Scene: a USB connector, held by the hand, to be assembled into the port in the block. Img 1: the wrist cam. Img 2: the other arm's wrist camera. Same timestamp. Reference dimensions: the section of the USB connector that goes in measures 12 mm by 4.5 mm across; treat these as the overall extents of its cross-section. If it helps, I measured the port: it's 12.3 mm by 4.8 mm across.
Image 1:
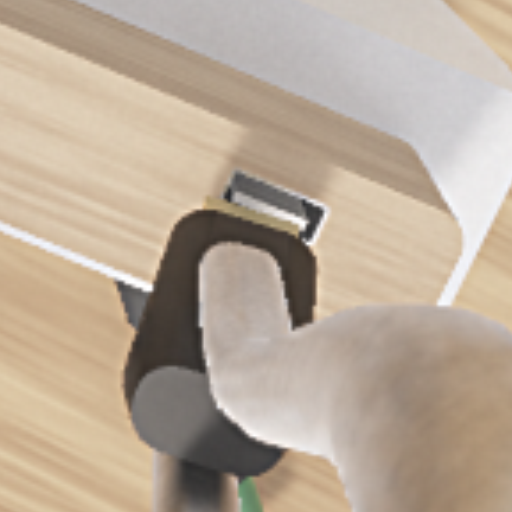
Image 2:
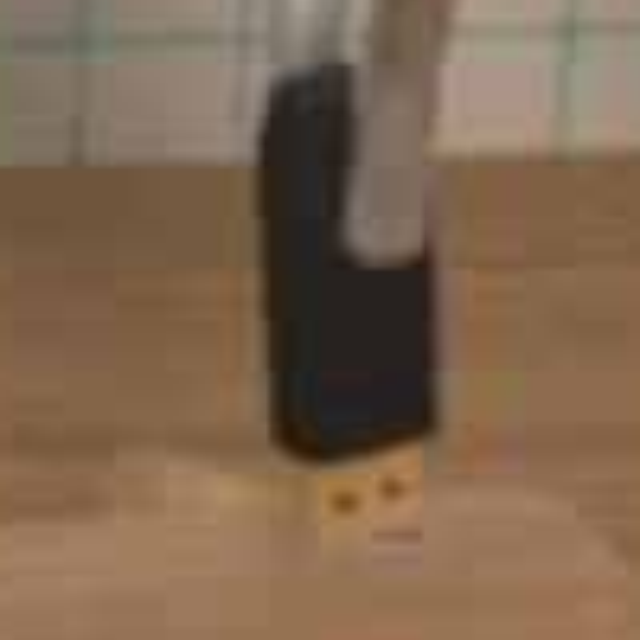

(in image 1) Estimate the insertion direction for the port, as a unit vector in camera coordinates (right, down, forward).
[0.00, -0.18, 0.98]
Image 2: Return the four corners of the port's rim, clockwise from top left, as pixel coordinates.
(305, 529), (415, 520), (433, 543), (321, 552)
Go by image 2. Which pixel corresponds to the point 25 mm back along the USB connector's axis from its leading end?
(350, 320)
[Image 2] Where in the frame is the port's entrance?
(368, 536)
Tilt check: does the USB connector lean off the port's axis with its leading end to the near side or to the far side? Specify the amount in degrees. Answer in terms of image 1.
2 degrees to the far side
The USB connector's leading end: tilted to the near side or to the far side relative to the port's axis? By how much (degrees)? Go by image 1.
2 degrees to the far side
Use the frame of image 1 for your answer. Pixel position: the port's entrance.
(273, 207)
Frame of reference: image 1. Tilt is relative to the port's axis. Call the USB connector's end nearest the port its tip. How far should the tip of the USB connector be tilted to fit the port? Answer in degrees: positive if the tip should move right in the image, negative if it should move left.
-7°
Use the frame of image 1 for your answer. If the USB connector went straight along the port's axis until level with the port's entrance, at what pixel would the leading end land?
(247, 219)
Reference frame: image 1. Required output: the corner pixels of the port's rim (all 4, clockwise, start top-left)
(235, 170), (326, 209), (310, 243), (219, 205)
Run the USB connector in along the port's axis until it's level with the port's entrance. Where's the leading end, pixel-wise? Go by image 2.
(357, 551)
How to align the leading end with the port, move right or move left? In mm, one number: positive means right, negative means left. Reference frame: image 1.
+3
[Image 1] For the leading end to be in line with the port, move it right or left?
Right
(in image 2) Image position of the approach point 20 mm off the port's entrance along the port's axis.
(381, 364)
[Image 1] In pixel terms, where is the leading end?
(248, 225)
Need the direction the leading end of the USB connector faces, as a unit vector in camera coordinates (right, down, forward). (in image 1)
[0.13, -0.17, 0.98]
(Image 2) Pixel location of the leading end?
(359, 532)
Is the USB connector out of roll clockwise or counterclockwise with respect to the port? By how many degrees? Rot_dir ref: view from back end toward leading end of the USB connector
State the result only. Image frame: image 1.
8 degrees counterclockwise
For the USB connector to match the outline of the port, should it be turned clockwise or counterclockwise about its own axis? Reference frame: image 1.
Clockwise
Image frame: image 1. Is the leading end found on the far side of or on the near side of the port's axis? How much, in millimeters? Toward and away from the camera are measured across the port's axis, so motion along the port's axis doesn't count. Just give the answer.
1 mm to the far side
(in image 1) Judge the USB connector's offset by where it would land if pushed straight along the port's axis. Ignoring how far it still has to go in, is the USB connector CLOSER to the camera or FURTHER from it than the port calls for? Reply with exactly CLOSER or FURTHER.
FURTHER
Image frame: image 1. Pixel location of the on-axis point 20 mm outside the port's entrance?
(287, 267)
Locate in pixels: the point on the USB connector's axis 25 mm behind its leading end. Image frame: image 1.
(232, 306)
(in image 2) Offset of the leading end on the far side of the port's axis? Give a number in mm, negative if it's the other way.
-3
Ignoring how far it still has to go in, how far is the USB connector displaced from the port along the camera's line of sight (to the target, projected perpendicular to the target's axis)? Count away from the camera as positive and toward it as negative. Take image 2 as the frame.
-3 mm
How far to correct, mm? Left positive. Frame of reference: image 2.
-1 mm
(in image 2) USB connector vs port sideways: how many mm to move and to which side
1 mm, right
